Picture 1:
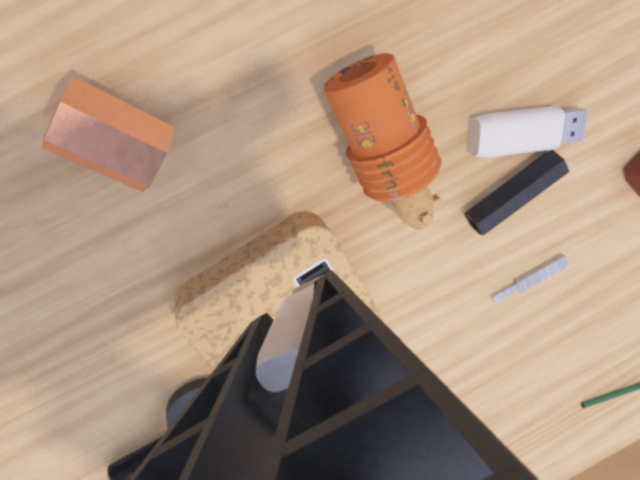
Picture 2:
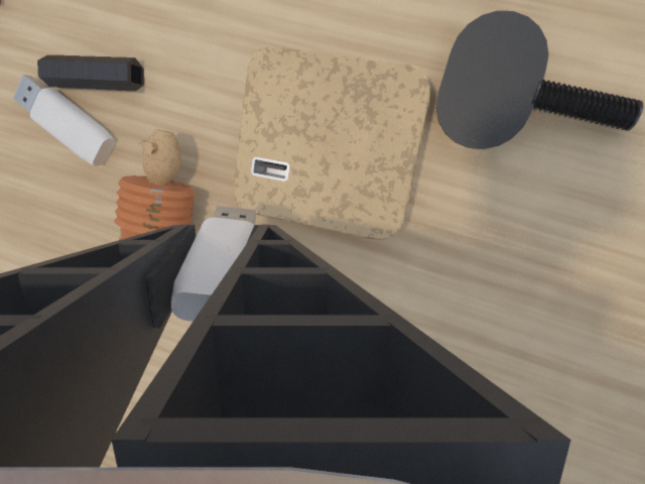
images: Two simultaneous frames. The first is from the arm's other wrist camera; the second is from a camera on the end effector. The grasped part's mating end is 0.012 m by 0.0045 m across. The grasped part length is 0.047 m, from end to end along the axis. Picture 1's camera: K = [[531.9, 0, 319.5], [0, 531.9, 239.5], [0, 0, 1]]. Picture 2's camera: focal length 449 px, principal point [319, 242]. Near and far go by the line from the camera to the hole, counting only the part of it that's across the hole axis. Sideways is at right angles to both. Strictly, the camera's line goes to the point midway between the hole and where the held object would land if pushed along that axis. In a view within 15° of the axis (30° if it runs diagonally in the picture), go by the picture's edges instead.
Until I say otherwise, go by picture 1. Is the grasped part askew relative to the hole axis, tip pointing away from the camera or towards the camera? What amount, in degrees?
16° away

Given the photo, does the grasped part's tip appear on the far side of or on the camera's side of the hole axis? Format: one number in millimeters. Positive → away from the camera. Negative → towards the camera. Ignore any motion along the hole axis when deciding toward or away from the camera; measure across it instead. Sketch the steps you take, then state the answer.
Picture 1: tip at [314, 286], hole at [313, 274]
Picture 2: tip at [236, 213], hole at [270, 169]
Let g be the gap along the axis, d the offset away from picture 1's camera, and s the offset to the right in picture 1
s ≈ -1.6 mm
In picture 1 it looks 3.3 mm out along the axis: 0.53 g + 0.85 d + 0.01 s = 3.3
In picture 2 it looks 12.7 mm across the axis (down is positive): -0.94 d - 0.33 s = 12.7
Solving: g = 27.0 mm, d = -12.9 mm
So: -12.9

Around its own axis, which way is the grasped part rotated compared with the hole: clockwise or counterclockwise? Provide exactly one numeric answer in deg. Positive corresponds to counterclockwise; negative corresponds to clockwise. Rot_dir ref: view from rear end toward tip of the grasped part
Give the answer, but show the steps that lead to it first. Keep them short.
Across its tip, its midline runs from [310, 280] to [317, 292]
Matched to the hole, that would run from [310, 280] to [317, 292]
So it's rolled about 0°
So: 0

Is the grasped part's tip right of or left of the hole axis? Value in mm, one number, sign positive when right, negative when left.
-1.6

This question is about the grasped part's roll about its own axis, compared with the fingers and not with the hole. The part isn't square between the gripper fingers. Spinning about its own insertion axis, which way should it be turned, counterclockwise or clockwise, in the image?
counterclockwise
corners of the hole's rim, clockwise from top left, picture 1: [294, 279], [324, 260], [331, 270], [301, 289]
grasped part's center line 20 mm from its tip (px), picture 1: [304, 316]
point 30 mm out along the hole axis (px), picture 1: [338, 320]
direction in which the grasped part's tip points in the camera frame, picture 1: [0.12, -0.31, 0.94]
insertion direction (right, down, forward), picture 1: [-0.27, -0.41, 0.87]
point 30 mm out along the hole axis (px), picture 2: [235, 172]
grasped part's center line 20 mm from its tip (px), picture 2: [224, 246]
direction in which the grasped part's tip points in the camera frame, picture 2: [0.00, -0.50, 0.86]
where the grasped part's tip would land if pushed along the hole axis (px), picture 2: [266, 204]
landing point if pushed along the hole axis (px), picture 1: [294, 249]

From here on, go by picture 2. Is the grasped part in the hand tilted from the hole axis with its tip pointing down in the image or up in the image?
up

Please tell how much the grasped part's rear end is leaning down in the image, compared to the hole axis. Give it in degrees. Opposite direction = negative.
21
